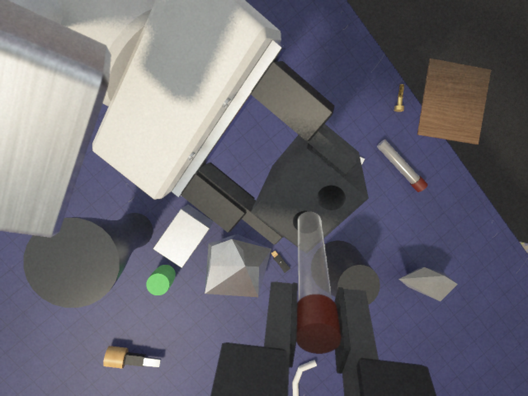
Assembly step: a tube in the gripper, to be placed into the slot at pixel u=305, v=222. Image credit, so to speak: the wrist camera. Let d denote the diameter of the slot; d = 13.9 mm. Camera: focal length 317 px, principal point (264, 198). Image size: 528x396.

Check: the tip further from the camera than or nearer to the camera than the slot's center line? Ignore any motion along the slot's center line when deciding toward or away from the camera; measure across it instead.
nearer
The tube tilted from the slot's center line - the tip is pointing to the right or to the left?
left
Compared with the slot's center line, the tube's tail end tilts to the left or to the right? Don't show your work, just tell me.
right
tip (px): (309, 220)
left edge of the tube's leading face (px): (298, 219)
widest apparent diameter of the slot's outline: 27 px
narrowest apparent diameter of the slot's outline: 22 px
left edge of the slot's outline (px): (292, 220)
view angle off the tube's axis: 32 degrees
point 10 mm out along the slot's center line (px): (304, 232)
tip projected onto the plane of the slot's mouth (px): (310, 209)
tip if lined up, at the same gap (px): (304, 233)
